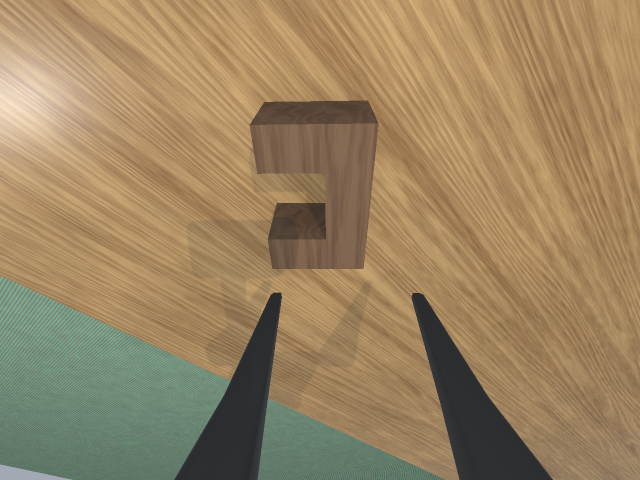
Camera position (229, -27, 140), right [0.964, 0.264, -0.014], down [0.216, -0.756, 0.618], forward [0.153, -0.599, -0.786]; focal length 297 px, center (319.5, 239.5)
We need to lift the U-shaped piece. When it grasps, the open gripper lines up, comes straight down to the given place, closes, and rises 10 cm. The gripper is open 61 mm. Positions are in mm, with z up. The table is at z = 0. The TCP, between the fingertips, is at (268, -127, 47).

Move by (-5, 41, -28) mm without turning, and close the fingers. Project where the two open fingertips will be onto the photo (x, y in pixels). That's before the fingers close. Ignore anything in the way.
(293, 189) and (426, 189)

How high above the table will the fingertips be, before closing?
18 mm

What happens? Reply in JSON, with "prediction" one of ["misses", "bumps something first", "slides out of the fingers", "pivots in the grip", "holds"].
{"prediction": "holds"}

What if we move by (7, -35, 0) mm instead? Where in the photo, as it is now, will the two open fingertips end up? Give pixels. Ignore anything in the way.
(282, 339) and (394, 340)
